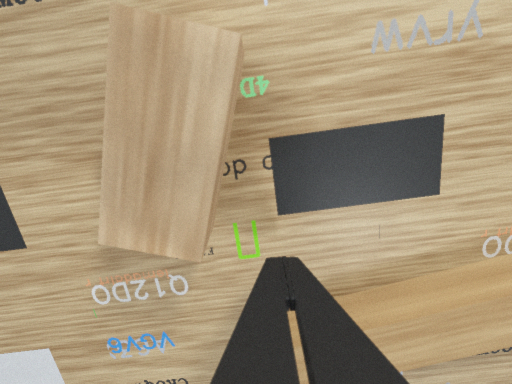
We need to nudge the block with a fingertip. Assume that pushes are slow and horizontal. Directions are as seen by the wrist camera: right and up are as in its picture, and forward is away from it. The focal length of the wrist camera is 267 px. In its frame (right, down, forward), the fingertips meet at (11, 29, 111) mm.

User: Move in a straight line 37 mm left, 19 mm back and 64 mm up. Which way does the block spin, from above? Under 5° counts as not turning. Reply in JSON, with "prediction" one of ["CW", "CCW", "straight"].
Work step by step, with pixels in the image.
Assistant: The push goes from (281, 261) to (178, 89).
In the image, it goes mostly up.
The center of mass is at (175, 144).
The push's line passes right of the center of mass.
Pushing up, right of the center of mass, turns it counterclockwise.
Answer: {"prediction": "CCW"}

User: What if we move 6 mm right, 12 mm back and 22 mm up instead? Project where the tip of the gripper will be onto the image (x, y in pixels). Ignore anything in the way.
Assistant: (302, 209)
